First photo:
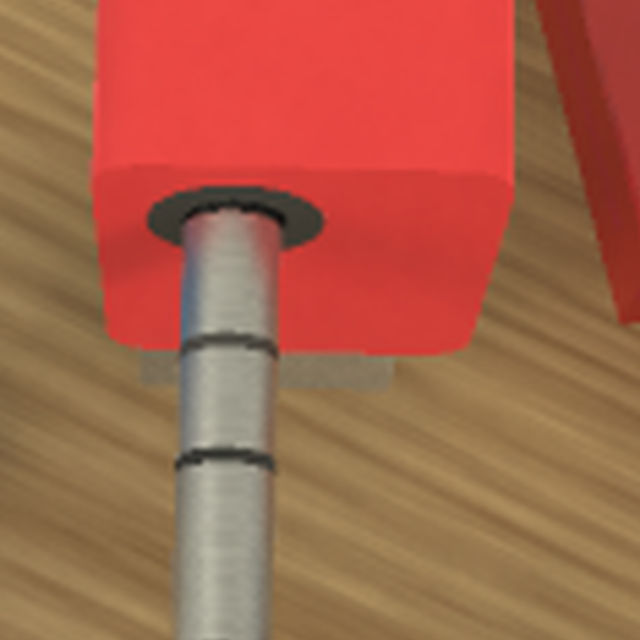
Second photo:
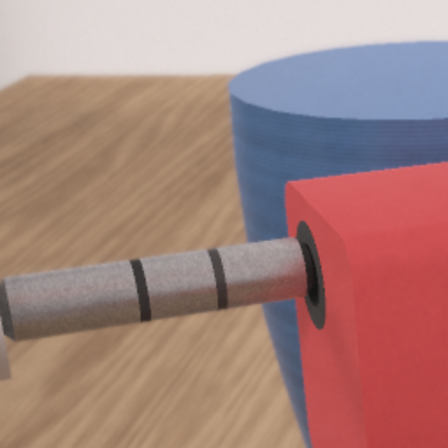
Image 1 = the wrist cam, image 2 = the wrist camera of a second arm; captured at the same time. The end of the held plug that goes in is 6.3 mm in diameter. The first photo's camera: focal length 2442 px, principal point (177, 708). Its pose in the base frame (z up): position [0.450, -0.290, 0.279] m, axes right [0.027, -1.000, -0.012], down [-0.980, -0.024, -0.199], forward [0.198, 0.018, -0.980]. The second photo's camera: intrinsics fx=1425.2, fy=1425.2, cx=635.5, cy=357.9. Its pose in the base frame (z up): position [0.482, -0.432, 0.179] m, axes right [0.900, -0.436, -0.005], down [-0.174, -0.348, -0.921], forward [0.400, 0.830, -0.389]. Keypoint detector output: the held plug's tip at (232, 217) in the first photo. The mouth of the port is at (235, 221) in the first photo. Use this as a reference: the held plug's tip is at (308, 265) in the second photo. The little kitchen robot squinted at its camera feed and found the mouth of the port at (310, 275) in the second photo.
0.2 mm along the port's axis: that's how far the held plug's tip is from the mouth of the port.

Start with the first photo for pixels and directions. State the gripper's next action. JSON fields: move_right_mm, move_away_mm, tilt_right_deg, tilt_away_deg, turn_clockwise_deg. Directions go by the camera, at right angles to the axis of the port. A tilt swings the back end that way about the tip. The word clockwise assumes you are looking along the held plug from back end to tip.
{"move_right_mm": 0.2, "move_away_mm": 1.0, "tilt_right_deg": 0, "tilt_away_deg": 0, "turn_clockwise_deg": 0}
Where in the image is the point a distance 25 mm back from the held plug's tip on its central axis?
(223, 592)
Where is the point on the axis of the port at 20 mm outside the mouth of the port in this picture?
(228, 517)
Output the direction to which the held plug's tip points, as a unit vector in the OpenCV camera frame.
[0.03, -0.98, 0.20]
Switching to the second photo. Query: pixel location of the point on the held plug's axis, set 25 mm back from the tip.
(54, 303)
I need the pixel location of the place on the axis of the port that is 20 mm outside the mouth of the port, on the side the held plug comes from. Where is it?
(111, 305)
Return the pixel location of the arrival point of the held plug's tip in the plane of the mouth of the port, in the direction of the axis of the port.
(309, 265)
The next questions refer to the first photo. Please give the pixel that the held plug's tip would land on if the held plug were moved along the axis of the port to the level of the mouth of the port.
(232, 215)
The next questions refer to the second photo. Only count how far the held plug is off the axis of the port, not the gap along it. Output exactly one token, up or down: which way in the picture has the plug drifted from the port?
up
